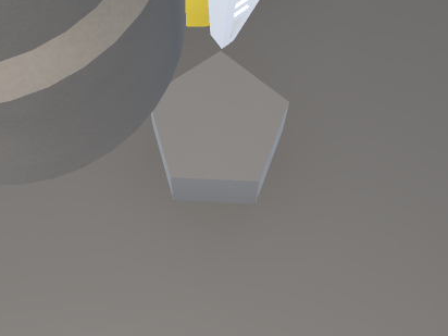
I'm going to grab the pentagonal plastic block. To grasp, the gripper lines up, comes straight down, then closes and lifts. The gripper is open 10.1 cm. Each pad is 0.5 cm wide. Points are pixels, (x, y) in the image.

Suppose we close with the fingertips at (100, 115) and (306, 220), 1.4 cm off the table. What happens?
It's held firmly, and lifts cleanly.
